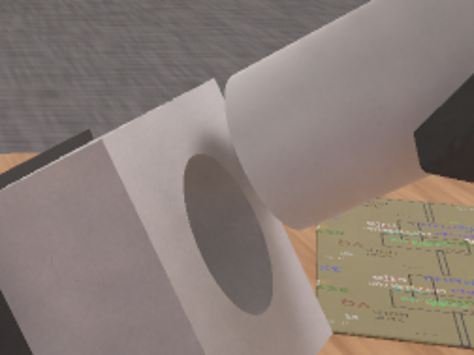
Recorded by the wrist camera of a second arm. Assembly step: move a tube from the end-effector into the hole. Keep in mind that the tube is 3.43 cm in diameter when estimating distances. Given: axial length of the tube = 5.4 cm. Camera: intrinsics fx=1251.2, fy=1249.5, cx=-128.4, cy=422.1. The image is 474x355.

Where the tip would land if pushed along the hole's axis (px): (225, 172)
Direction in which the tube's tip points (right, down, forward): [-0.70, 0.30, 0.65]
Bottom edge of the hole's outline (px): (263, 313)
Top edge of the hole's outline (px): (195, 154)
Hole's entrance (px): (229, 234)

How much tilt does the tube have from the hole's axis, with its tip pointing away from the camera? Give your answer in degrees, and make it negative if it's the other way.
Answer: 1

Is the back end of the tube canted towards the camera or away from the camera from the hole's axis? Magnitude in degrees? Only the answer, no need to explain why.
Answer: 1 deg towards

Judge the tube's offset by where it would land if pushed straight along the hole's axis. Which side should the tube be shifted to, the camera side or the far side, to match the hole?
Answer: The camera side, 10.9 mm.
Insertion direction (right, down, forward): [-0.72, 0.29, 0.63]
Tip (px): (270, 151)

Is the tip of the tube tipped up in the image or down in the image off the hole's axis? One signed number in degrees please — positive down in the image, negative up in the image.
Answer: 1
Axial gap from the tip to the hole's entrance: 10.2 mm
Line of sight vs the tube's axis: 70 deg
